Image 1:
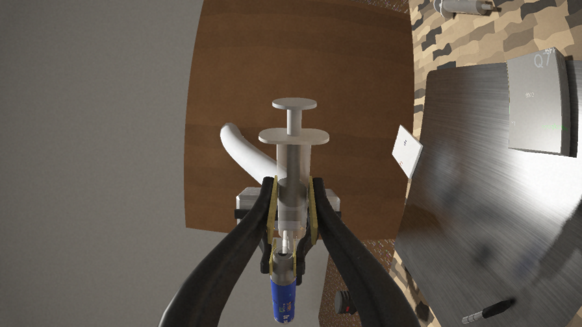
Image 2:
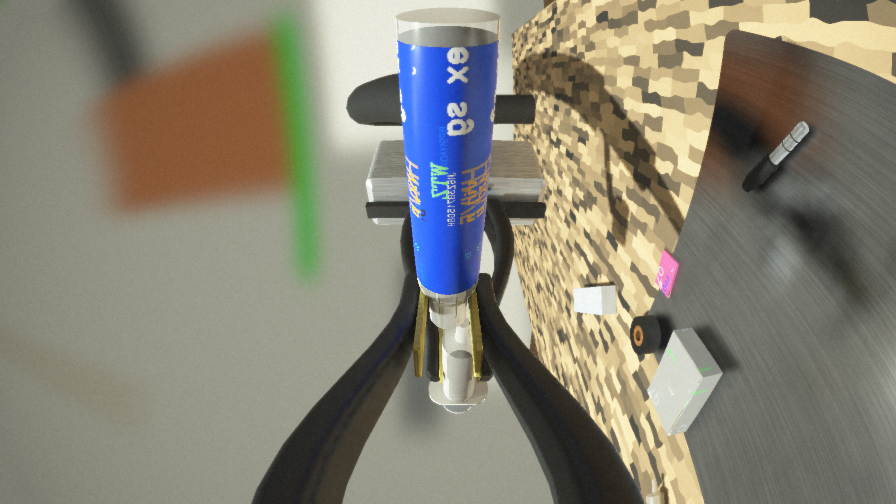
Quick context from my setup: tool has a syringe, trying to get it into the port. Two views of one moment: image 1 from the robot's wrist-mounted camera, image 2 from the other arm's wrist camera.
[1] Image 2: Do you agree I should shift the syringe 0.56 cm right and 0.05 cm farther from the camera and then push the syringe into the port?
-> No. That move goes the wrong way. Move the syringe 0.56 cm left and 0.05 cm farther from the camera. Then slide it straight in.
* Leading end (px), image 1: [291, 247]
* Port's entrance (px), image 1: [282, 252]
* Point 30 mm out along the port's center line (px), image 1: [282, 217]
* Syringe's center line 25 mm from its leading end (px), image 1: [292, 217]
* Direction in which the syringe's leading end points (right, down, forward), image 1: [-0.01, 0.89, 0.45]
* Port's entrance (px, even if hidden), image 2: [448, 314]
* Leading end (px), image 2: [463, 322]
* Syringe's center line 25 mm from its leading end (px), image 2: [461, 351]
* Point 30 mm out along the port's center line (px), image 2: [448, 351]
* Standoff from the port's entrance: 0.42 cm
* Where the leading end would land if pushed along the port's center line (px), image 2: [463, 316]
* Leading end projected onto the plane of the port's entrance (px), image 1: [291, 252]
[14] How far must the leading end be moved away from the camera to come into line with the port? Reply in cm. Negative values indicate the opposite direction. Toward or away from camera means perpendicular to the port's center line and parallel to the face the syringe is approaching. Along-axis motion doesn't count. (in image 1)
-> -0.06
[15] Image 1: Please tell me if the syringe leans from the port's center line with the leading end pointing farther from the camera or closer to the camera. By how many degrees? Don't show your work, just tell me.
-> 1 deg farther
